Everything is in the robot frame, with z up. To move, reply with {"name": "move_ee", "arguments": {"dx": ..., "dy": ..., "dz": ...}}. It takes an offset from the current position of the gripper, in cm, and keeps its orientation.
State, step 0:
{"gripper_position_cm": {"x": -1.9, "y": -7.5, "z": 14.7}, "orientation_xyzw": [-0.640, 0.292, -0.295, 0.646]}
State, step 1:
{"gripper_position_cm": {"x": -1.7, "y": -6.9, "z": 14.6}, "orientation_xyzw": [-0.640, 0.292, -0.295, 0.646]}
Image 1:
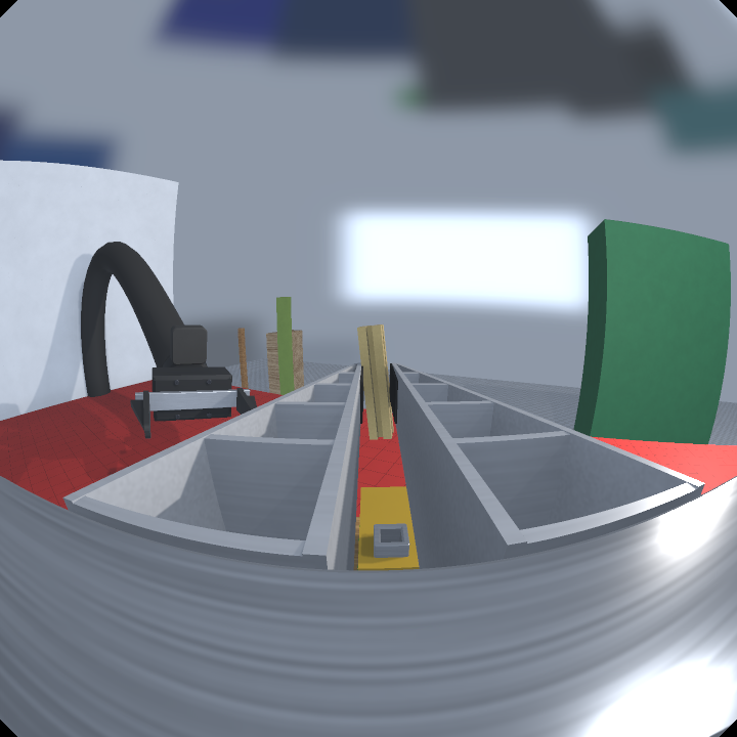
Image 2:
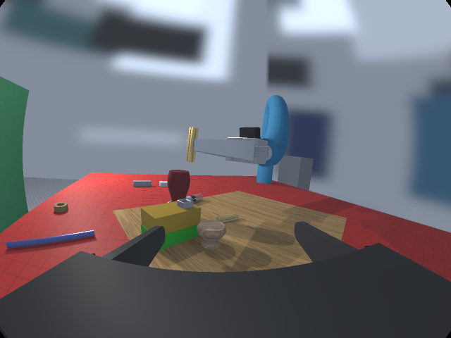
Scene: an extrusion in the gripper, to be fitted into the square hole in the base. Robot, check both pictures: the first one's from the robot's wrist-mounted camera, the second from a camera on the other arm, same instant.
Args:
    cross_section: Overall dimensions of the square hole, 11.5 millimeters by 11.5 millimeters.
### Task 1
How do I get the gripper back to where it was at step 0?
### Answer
{"name": "move_ee", "arguments": {"dx": -0.2, "dy": -0.6, "dz": 0.1}}

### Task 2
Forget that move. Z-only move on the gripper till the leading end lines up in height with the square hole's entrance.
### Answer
{"name": "move_ee", "arguments": {"dx": 0.0, "dy": 0.0, "dz": -6.2}}

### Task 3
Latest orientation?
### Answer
[-0.640, 0.292, -0.295, 0.646]
